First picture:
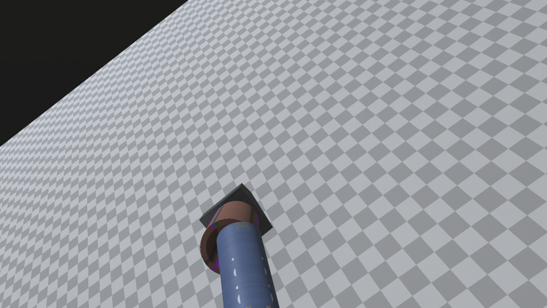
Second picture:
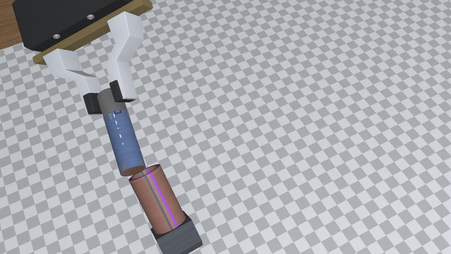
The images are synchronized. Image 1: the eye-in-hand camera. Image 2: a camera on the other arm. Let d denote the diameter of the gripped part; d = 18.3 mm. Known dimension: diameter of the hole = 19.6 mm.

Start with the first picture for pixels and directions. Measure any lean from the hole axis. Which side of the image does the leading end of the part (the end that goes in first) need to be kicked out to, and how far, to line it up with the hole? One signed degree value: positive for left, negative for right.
-17°
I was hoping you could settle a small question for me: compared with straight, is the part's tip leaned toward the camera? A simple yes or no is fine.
Yes
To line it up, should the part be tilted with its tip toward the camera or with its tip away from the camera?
Tilt it 25° with its tip away from the camera.
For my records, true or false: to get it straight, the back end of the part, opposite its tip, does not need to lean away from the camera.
True
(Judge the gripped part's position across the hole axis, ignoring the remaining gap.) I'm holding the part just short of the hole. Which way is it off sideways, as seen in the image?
Right.
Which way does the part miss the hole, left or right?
right
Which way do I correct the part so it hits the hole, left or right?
left
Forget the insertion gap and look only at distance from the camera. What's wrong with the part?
Too close to the camera.
